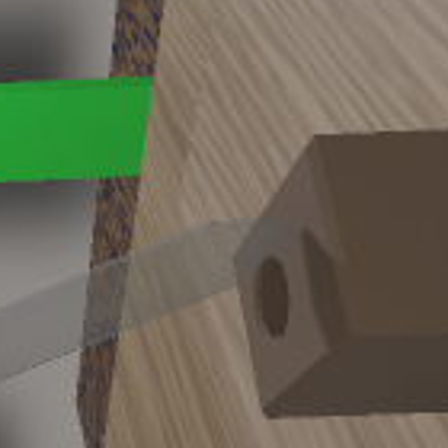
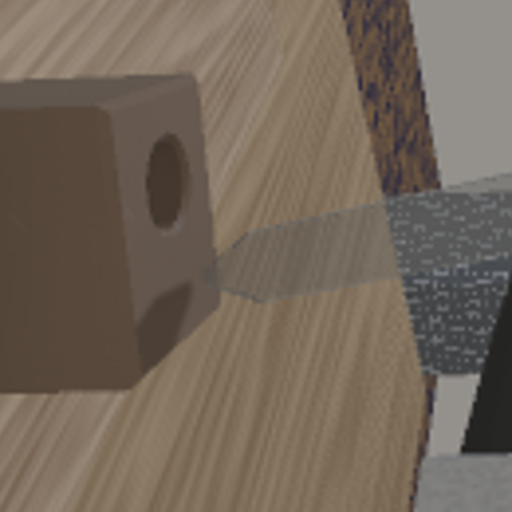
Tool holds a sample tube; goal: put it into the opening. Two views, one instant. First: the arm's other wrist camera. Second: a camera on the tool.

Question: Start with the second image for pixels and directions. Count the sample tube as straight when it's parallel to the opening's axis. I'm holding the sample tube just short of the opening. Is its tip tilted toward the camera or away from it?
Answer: Away from the camera.

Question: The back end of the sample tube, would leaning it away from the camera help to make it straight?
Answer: Yes

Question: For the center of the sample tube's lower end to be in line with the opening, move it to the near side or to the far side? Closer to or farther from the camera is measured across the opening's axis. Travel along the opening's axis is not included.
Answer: near side

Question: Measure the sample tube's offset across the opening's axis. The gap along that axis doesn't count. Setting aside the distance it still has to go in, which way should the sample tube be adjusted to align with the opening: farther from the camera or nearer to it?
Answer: Nearer

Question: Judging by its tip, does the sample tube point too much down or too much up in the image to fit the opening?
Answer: down

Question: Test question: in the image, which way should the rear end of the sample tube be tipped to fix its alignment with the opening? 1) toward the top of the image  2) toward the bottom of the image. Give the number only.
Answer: 2
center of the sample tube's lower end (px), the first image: [285, 227]
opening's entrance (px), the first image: [270, 299]
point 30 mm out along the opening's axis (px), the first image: [97, 306]
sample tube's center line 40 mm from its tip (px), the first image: [50, 323]
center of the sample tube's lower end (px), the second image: [208, 277]
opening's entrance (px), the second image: [169, 184]
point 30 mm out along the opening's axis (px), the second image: [365, 177]
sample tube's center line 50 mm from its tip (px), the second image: [485, 218]
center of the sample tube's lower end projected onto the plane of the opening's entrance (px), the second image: [194, 277]
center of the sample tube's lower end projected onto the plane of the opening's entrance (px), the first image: [299, 226]

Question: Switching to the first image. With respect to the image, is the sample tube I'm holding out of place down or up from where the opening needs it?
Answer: up

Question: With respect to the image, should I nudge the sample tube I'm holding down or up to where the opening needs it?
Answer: down
